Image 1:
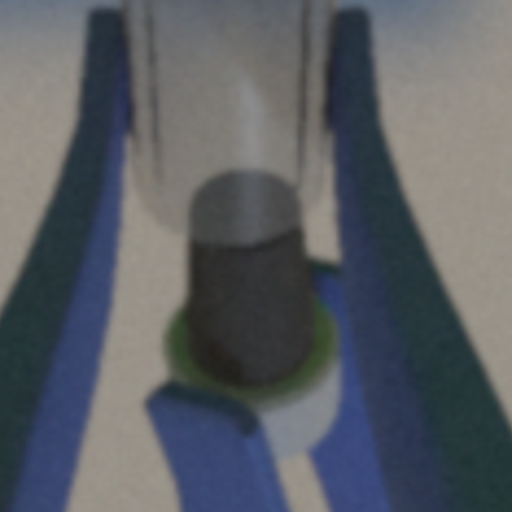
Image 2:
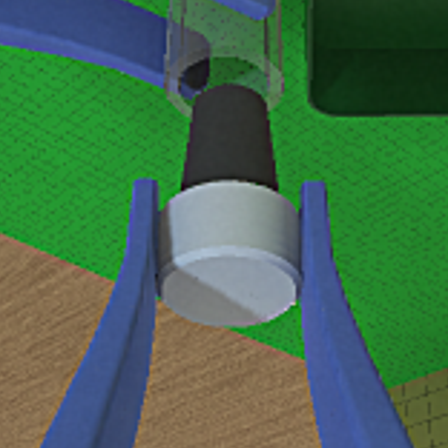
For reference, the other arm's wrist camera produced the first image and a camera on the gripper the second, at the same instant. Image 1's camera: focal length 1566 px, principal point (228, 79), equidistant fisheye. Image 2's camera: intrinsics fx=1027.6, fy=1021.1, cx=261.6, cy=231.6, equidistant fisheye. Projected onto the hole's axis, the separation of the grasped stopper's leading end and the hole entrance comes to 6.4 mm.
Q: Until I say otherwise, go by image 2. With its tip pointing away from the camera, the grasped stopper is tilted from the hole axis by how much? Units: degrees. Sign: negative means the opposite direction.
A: 2
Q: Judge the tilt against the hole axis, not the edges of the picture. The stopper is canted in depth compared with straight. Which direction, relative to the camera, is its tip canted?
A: Away from the camera
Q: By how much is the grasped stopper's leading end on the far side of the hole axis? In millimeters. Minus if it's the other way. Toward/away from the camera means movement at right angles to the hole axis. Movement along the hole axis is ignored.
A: -1.4
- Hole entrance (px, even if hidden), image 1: (229, 172)
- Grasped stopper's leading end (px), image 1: (245, 209)
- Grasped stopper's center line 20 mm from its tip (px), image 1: (250, 319)
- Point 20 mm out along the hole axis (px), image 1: (230, 286)
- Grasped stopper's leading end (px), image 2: (230, 109)
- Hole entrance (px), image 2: (224, 87)
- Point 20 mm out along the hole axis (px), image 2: (223, 179)
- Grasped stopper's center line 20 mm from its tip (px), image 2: (229, 203)
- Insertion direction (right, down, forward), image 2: [-0.02, -0.83, 0.55]
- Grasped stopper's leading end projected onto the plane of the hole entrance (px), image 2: (230, 82)
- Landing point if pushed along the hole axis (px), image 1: (245, 170)
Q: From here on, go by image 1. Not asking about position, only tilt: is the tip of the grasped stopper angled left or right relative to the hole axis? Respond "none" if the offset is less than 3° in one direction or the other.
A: none
